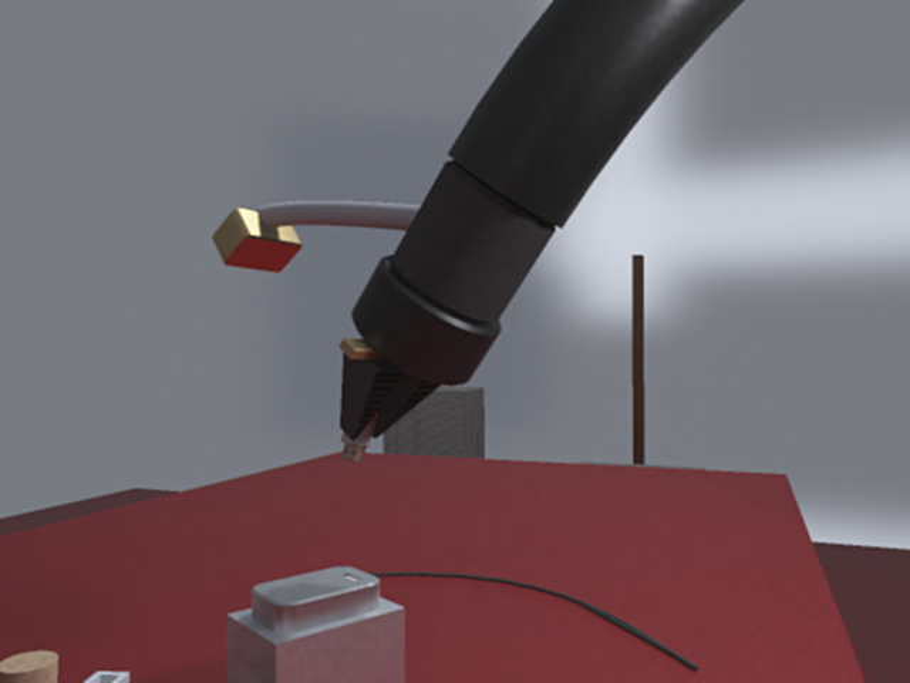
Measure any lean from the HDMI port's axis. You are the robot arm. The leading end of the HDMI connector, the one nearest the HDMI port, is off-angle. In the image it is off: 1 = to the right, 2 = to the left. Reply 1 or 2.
2

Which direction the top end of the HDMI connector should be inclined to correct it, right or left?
It should be inclined to the left.

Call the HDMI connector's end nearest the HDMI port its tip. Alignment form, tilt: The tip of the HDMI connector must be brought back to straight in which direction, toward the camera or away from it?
The tip must be brought back 13° away from the camera.

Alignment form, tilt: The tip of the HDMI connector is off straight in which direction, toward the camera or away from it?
The tip is off straight by 13° toward the camera.
